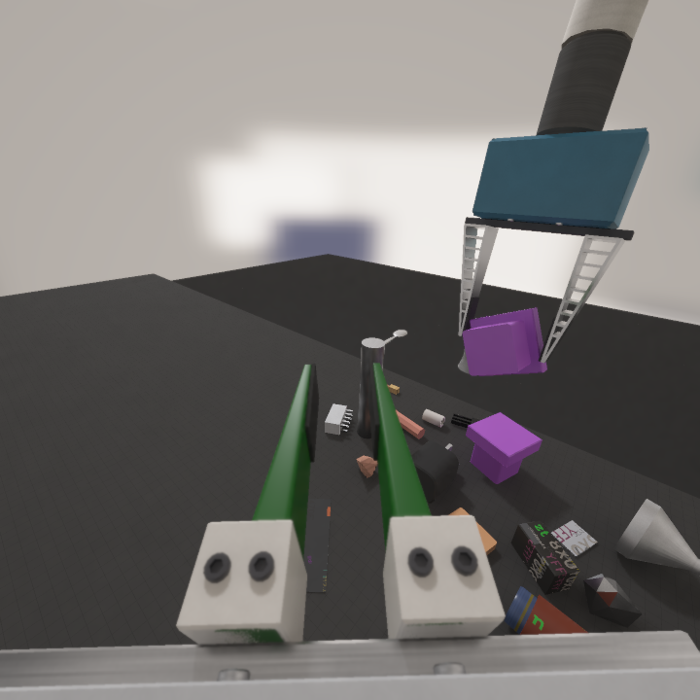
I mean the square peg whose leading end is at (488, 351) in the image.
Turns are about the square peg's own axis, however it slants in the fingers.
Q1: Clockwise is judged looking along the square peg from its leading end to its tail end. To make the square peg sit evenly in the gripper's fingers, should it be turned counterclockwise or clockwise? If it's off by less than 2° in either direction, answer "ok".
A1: Clockwise
